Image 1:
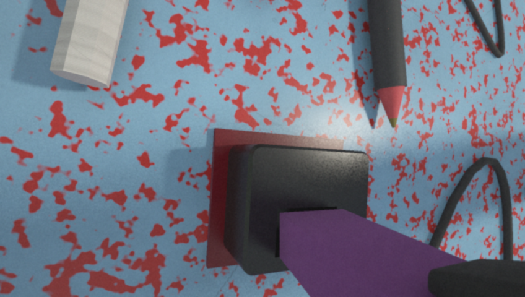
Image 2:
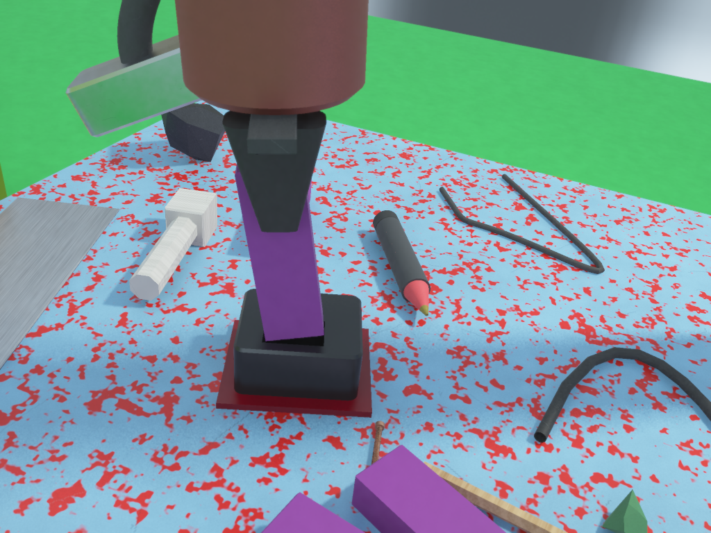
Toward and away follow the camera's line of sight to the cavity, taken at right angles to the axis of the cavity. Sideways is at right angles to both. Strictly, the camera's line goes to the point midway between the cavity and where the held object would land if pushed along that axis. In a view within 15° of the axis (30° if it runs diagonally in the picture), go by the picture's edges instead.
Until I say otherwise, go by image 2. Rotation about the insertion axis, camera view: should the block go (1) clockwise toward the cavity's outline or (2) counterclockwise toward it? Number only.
1
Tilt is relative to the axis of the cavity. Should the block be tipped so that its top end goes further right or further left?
right
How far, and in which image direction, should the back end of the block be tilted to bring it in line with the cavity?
9° to the right
